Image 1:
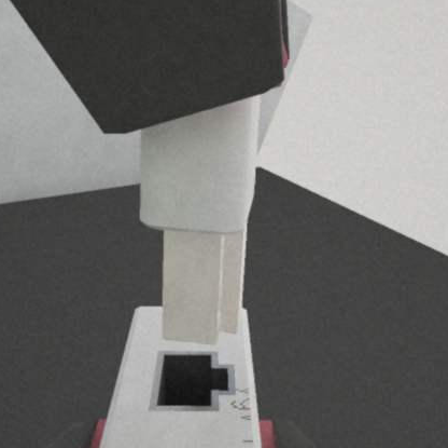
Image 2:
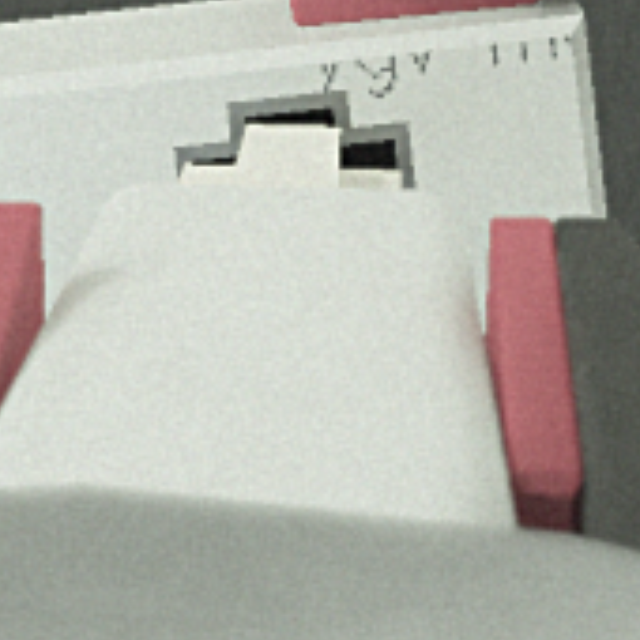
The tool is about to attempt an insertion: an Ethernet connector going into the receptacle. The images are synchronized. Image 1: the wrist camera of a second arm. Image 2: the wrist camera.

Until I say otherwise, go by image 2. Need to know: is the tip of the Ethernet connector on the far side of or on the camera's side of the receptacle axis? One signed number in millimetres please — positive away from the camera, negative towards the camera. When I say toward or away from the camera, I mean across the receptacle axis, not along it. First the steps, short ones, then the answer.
Image 2: leading end at (291, 228), receptacle at (299, 208)
Image 1: leading end at (196, 320), receptacle at (186, 378)
Let g be the gap along the axis, d the offset away from image 2's camera, and s the offset to the right in image 2
s ≈ -0.3 mm
In image 2 it looks 1.1 mm out along the axis: 0.28 g + 0.96 d = 1.1
In image 1 it looks 7.2 mm out along the axis: 0.83 g + 0.14 d - 0.54 s = 7.2
Solving: g = 8.7 mm, d = -1.4 mm
=> -1.4
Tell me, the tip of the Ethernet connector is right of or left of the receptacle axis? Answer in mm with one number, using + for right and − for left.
-0.3
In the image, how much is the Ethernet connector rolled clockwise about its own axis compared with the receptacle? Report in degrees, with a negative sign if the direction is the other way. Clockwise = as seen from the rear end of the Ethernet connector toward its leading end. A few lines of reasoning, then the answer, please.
Across its leading end, its midline runs from (183, 225) to (399, 232)
Matched to the receptacle, that would run from (183, 240) to (398, 217)
So it's rolled about 8° clockwise
=> 8
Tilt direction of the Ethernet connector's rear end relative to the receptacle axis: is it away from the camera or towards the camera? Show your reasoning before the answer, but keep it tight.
Leading end at (291, 228)
30 mm back along its center line: (262, 424)
If it were straight, that would be at (266, 452)
The difference has a component of 27.2 px towards the camera
At about 25.4 px/mm, that's 27.2 / 25.4 = 1.1 mm
Its rear end leans asin(1.1 / 30) = 2° that way, so its leading end points away from the camera
=> towards
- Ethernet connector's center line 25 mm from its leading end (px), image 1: (204, 127)
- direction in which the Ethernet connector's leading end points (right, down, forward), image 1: [-0.04, 0.95, 0.31]
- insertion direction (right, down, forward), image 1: [-0.01, 0.95, 0.31]
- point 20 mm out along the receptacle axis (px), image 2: (287, 327)
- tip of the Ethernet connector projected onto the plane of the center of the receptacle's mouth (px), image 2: (296, 184)
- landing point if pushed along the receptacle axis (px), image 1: (196, 378)
